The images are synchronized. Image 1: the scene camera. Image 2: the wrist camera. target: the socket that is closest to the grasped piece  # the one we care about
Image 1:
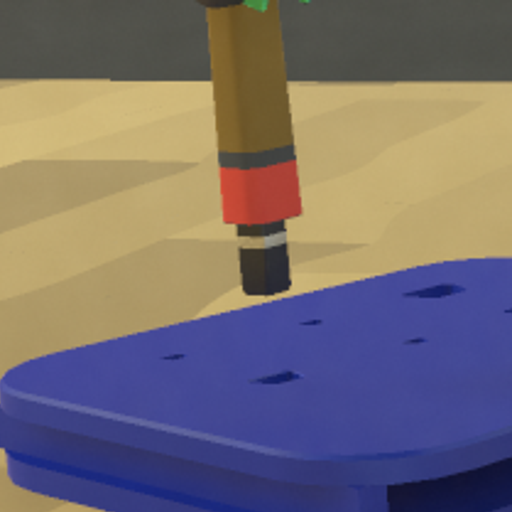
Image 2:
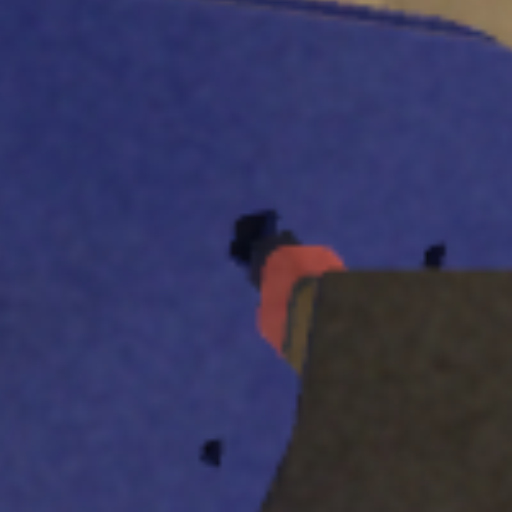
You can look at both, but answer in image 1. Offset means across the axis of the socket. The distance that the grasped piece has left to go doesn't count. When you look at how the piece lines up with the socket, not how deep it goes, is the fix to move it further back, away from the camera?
Yes
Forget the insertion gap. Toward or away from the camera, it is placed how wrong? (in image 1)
Too much toward the camera
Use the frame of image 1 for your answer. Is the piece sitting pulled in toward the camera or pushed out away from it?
Pulled in toward the camera, 2.4 mm.
